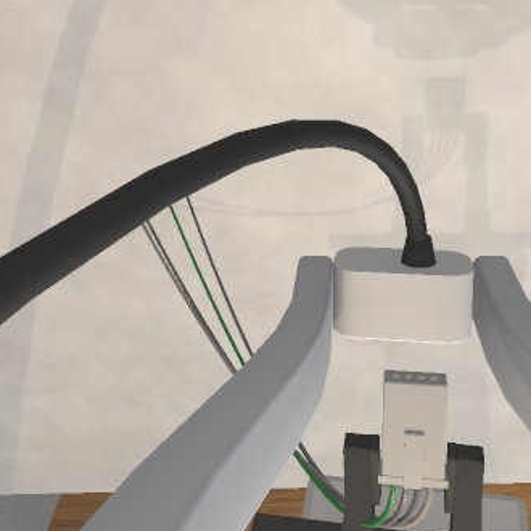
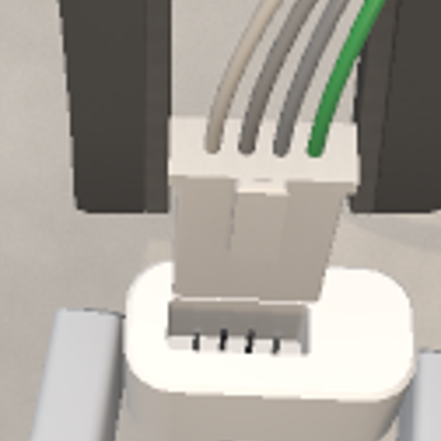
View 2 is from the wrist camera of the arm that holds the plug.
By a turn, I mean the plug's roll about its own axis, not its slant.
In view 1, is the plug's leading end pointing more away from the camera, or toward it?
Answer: toward
